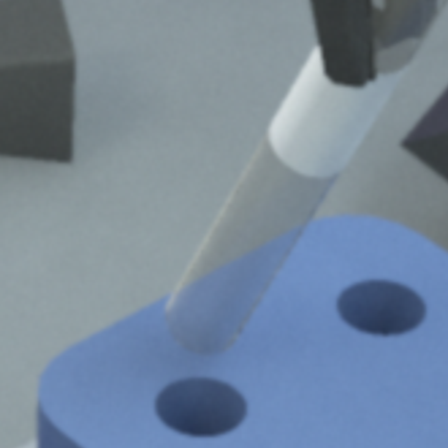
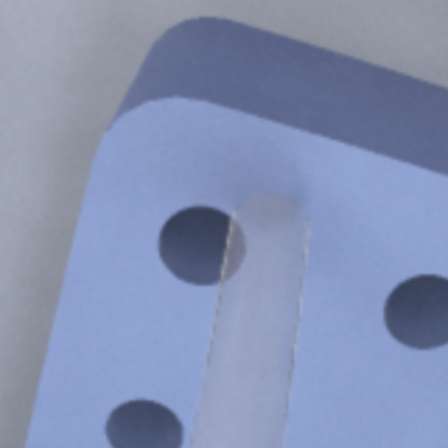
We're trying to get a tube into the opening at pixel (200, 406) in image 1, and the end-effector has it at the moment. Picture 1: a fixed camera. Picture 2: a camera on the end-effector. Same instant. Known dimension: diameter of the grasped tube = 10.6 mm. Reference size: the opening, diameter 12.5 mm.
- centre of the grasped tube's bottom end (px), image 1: [199, 325]
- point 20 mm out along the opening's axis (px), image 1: [209, 291]
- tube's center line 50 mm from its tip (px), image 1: [333, 103]
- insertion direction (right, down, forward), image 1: [0.02, 0.74, 0.67]
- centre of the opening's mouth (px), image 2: [201, 246]
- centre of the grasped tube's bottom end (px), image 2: [271, 218]
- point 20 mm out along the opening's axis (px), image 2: [187, 314]
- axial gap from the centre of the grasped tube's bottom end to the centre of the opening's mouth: 4.5 mm
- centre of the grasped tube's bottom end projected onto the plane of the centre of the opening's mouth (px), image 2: [272, 205]
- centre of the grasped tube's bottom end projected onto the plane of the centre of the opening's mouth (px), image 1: [197, 350]
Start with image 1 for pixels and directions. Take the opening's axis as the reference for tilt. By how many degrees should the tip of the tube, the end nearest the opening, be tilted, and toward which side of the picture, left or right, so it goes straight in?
17° to the right
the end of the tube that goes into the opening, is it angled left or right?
left
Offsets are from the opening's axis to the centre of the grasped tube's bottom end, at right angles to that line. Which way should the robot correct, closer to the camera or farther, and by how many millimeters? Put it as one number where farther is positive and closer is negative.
-11.8 mm
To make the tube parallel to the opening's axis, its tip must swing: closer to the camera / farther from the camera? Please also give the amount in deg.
closer, 14 degrees
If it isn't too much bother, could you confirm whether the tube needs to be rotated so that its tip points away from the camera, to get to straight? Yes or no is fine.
No
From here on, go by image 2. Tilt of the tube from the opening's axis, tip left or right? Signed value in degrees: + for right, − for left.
1
